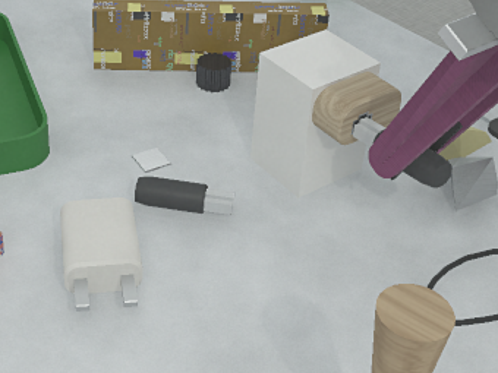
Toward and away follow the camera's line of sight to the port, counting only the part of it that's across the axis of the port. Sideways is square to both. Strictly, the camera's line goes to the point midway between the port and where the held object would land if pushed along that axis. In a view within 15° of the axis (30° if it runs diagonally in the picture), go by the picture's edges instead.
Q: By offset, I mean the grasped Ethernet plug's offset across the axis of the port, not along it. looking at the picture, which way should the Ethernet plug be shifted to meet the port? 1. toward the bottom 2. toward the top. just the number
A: 2

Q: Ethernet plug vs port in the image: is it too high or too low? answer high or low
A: low

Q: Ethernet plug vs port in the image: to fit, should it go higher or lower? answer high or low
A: high

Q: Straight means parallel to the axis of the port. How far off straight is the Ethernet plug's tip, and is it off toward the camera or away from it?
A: 3°, away from the camera

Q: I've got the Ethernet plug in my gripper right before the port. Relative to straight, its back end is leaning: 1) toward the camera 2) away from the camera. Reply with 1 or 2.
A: 1

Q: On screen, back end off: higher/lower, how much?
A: Higher, 3°

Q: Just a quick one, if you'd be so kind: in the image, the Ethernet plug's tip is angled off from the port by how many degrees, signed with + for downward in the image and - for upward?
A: +3°

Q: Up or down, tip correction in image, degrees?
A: Up 3°
